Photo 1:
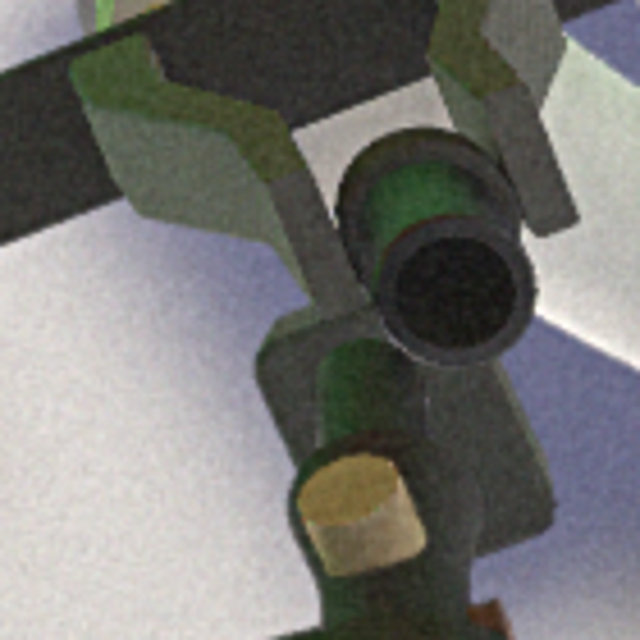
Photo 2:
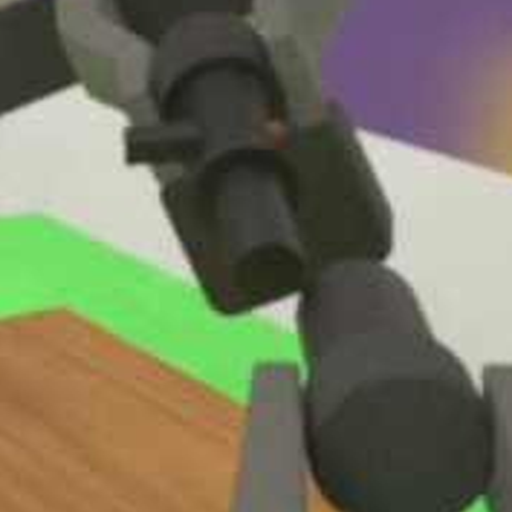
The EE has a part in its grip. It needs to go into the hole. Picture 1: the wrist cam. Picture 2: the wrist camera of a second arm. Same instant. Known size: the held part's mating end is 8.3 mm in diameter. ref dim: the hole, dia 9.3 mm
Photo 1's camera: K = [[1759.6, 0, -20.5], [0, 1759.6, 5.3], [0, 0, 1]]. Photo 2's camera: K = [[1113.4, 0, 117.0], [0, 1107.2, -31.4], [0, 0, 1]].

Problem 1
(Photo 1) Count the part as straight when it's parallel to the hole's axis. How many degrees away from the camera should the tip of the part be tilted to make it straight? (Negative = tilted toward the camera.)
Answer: 11°
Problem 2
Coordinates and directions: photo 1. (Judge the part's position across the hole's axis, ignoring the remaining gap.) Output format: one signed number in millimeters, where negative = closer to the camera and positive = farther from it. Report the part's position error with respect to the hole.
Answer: 3.6
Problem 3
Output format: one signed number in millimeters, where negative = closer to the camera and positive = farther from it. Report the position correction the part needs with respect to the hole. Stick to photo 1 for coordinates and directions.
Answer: -3.6
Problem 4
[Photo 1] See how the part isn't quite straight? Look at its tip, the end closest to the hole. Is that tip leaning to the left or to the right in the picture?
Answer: Right
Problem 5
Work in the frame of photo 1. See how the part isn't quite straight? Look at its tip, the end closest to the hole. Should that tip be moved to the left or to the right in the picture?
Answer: Left
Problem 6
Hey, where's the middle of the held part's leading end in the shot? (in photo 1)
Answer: (367, 382)
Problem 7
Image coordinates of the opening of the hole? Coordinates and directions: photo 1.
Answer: (454, 293)
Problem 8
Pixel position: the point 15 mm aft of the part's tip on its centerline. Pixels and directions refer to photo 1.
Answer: (383, 504)
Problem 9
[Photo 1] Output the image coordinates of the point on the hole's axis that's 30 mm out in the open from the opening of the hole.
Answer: (516, 451)
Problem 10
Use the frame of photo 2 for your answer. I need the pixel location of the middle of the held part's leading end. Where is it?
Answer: (268, 273)
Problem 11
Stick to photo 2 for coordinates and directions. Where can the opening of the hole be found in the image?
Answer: (356, 314)
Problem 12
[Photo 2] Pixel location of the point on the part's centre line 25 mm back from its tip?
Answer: (236, 155)
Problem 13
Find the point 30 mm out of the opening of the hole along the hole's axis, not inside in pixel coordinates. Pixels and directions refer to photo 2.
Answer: (320, 203)
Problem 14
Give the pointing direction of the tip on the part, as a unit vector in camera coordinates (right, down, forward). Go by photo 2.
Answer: [0.04, 0.36, -0.93]
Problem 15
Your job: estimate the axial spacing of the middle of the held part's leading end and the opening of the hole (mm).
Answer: 4.5
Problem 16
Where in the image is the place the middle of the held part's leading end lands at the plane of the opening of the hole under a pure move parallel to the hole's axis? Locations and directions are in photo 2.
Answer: (272, 293)
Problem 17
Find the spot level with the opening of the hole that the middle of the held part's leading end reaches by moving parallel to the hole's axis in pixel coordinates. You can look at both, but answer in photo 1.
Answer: (363, 361)
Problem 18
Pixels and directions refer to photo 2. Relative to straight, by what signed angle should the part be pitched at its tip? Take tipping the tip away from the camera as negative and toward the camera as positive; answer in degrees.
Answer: +12°
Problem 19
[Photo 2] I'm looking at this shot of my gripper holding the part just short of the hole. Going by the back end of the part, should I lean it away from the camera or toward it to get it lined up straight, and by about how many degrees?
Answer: Away from the camera, 12°
